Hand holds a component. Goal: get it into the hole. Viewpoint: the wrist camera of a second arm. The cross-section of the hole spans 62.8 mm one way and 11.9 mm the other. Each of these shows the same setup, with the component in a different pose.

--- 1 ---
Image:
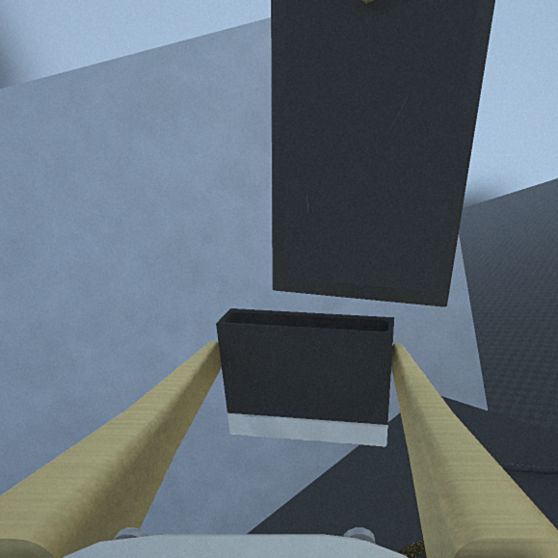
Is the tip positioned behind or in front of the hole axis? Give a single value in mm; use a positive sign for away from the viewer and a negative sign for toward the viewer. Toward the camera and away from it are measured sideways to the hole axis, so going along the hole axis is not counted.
-14
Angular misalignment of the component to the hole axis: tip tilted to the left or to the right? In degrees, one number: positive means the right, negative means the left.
-3
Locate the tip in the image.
[359, 295]

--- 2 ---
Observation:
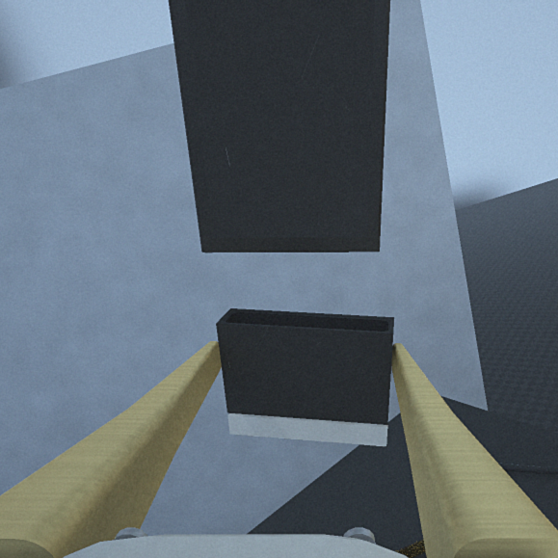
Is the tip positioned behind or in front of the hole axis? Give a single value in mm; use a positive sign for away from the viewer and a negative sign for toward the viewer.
-6
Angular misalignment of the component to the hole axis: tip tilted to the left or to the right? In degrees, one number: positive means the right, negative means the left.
0
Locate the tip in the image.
[292, 249]

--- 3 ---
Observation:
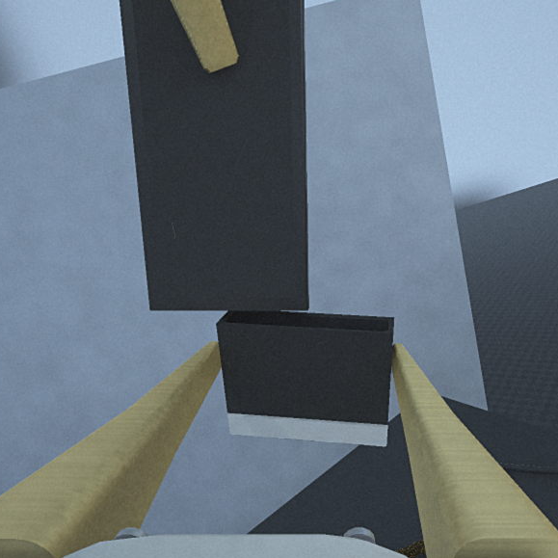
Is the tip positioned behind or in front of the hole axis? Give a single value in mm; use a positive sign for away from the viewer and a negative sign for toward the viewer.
9
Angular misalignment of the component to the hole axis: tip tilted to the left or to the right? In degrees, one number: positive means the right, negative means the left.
-2
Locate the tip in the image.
[231, 309]

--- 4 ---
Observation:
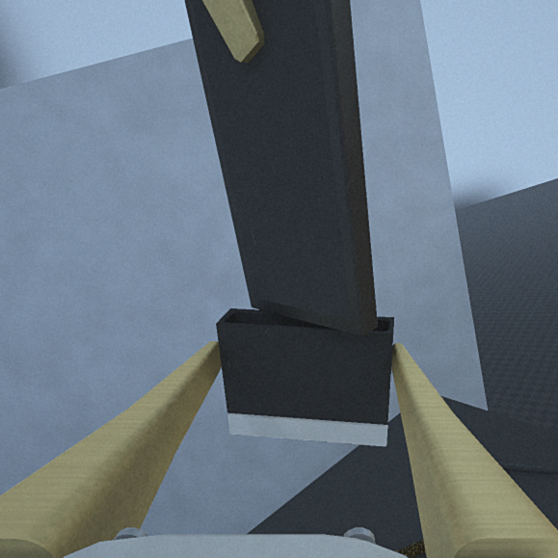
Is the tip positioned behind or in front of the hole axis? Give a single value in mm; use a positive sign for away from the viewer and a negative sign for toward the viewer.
-3
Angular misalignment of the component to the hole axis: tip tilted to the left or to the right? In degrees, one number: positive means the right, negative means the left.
7
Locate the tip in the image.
[308, 315]

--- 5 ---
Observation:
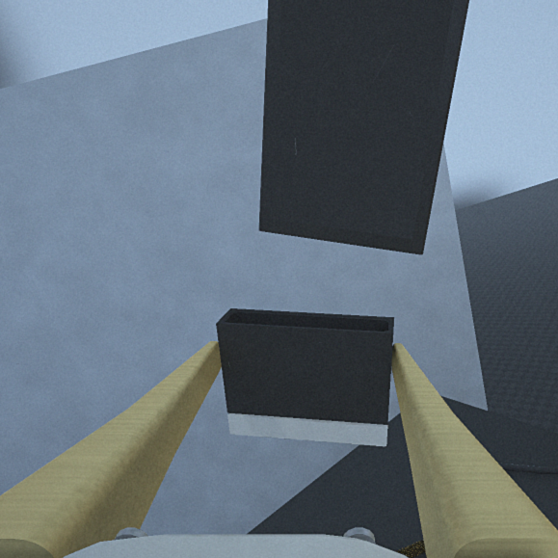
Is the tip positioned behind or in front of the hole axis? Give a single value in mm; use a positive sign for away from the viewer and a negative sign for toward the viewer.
3
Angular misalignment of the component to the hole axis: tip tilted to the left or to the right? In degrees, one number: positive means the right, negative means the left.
-6
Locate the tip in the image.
[341, 241]

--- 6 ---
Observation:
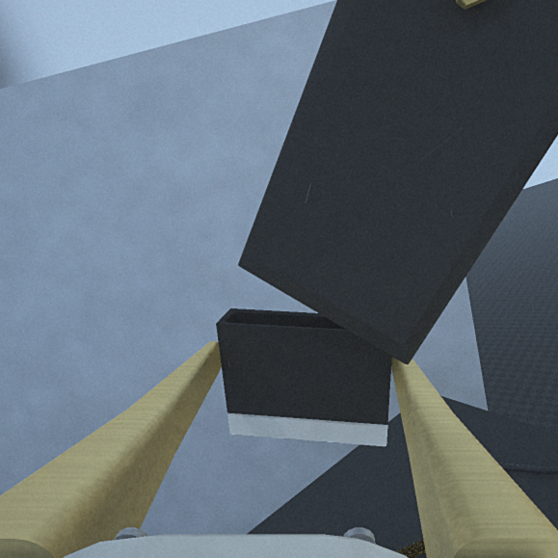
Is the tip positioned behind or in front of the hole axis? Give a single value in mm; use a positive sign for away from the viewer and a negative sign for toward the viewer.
-32
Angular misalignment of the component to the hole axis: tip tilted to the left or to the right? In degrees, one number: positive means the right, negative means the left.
-25
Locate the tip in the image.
[326, 310]

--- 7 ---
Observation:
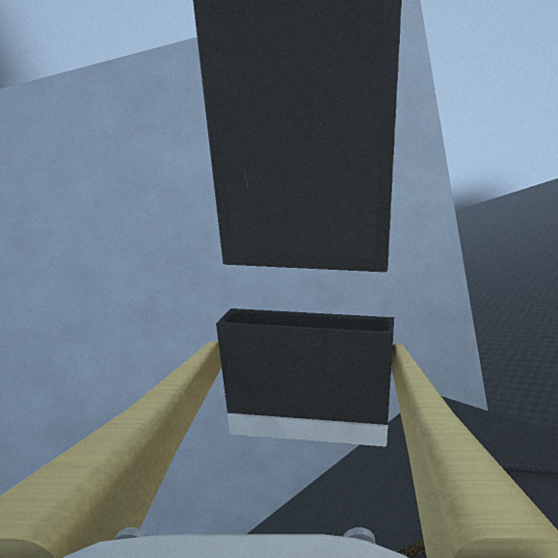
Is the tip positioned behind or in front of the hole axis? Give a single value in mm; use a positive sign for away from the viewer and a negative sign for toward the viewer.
0
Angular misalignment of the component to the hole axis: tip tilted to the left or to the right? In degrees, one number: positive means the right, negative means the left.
0
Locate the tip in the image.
[305, 265]
